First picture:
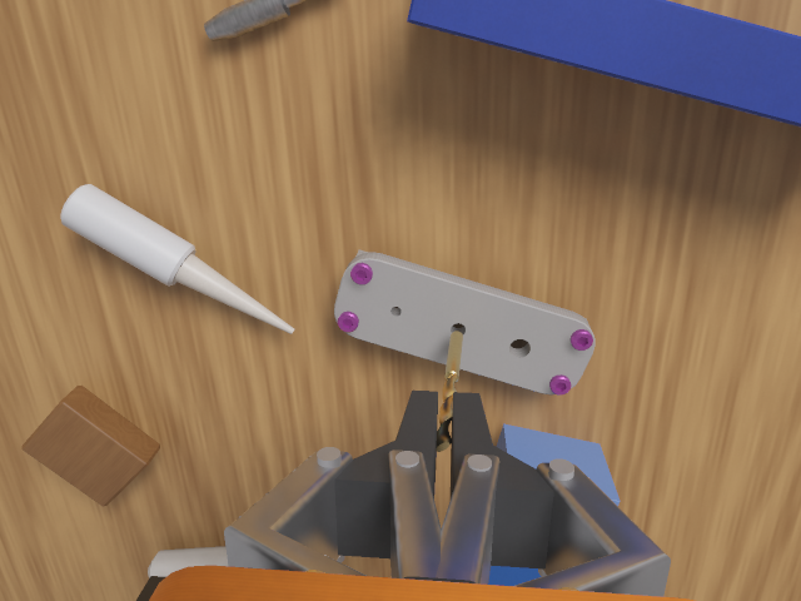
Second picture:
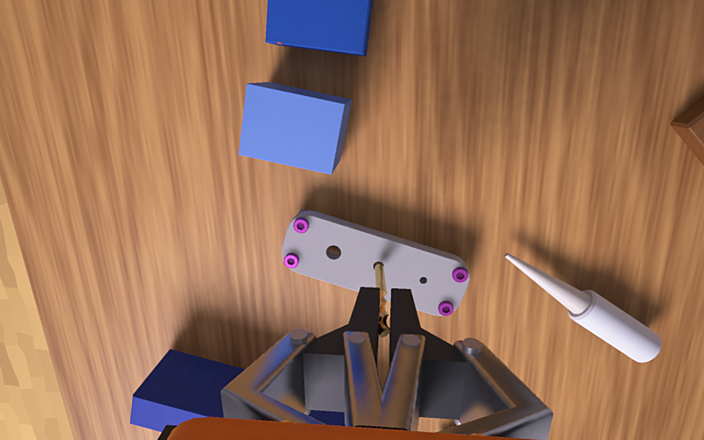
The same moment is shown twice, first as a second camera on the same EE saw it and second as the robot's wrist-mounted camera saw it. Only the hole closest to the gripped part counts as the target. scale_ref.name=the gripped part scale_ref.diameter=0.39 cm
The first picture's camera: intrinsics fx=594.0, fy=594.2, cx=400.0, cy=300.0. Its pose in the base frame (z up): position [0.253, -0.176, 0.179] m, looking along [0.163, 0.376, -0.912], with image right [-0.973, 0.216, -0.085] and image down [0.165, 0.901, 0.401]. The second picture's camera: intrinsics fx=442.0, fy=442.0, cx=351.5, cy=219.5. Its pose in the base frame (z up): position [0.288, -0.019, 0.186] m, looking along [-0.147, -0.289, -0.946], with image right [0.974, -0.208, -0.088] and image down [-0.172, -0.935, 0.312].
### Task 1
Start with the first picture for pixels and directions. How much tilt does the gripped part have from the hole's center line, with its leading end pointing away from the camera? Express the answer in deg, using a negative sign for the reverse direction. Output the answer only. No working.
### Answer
-2

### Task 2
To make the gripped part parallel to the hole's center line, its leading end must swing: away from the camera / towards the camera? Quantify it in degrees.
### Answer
2° away

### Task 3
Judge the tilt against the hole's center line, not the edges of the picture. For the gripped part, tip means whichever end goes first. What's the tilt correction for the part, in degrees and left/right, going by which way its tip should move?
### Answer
4° left

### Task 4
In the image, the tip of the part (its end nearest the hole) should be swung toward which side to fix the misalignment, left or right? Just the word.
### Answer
left

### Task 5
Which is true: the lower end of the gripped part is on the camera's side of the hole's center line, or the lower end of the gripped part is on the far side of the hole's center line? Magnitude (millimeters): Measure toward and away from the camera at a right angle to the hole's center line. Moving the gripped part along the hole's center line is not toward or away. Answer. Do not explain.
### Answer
1 mm to the far side
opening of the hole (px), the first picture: (458, 330)
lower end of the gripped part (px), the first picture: (456, 336)
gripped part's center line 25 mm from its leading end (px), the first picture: (451, 381)
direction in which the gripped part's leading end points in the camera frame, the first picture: [0.15, -0.43, 0.89]
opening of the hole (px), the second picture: (378, 266)
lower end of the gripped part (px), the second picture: (379, 268)
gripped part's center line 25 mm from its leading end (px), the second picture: (381, 294)
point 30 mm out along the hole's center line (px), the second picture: (376, 300)
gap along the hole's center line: 3 mm
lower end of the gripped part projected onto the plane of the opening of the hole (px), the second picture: (379, 265)
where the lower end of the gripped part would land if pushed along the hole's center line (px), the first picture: (456, 331)
